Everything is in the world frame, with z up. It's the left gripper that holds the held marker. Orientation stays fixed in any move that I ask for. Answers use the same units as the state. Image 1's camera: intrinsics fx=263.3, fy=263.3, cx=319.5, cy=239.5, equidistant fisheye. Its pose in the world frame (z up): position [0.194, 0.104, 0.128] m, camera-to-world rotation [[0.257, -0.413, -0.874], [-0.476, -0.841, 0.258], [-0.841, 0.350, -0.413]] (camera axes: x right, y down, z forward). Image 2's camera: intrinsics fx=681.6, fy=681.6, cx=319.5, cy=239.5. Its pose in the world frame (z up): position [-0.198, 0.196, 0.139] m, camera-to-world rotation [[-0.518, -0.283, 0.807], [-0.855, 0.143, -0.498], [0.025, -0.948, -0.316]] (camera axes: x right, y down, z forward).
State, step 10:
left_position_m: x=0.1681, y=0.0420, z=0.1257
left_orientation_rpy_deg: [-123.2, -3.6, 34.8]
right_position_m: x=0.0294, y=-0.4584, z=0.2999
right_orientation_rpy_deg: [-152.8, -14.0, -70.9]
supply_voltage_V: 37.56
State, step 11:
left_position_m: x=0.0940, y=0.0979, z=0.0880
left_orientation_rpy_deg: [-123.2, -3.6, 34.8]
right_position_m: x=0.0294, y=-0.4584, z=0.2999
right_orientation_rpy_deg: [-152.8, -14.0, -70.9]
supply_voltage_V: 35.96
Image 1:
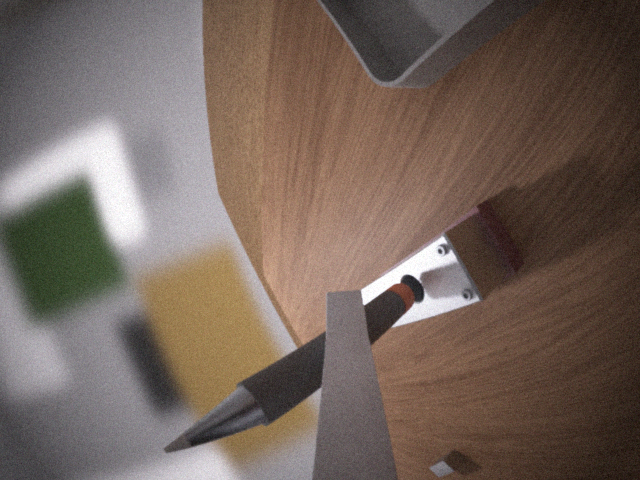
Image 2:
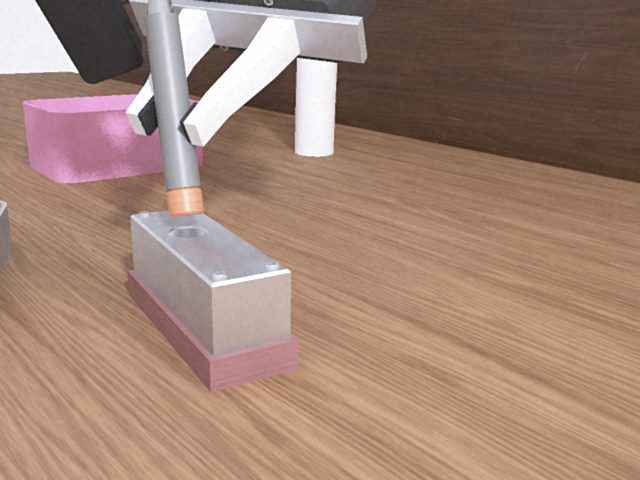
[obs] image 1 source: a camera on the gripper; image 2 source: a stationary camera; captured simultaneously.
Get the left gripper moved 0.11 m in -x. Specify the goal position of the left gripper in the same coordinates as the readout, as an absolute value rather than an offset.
x=-0.0160, y=0.0979, z=0.0880
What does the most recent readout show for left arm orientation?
[-123.2, -3.6, 34.8]
